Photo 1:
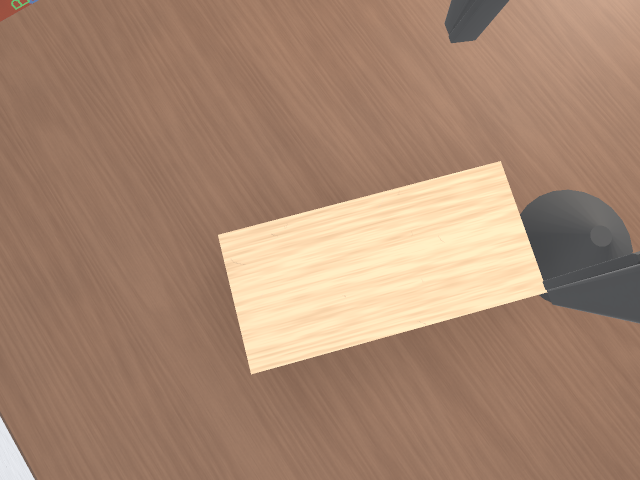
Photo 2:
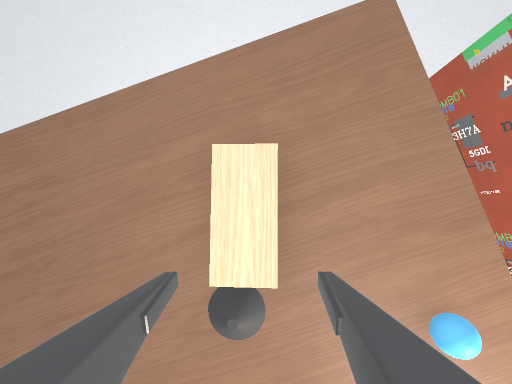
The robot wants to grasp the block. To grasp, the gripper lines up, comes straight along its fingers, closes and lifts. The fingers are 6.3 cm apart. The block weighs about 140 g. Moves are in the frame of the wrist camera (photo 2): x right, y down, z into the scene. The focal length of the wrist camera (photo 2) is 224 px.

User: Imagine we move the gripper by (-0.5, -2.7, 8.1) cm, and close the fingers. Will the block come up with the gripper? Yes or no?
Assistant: Yes

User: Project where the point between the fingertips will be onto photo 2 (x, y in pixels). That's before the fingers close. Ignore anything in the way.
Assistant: (244, 207)

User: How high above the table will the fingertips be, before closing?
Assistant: 3.4 cm

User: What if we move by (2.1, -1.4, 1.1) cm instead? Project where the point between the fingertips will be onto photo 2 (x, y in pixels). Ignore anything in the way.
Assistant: (289, 241)

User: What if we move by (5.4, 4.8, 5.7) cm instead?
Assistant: (327, 315)
